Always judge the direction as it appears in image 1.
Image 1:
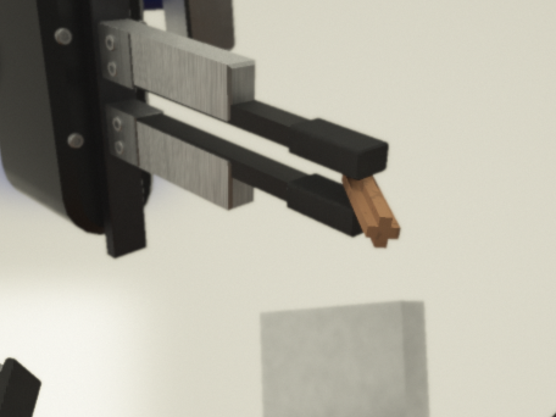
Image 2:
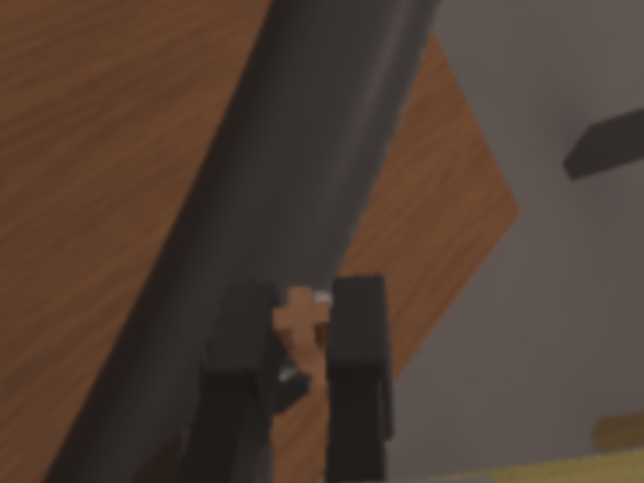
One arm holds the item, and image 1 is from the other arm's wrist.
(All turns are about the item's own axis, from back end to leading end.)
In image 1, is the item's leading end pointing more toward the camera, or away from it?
Toward
